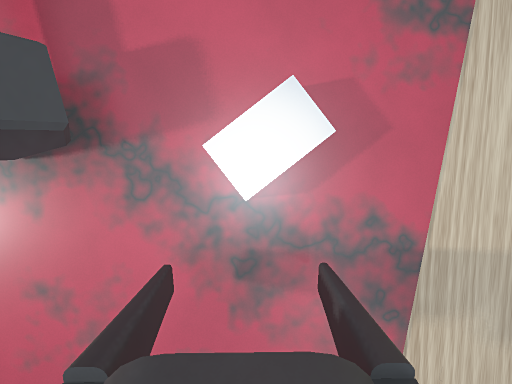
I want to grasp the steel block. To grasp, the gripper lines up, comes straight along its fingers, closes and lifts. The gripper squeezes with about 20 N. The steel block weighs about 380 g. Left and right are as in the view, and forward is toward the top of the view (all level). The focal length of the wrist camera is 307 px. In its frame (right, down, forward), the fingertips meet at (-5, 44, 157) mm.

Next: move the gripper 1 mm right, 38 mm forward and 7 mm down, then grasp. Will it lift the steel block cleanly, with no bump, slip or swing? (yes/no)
no
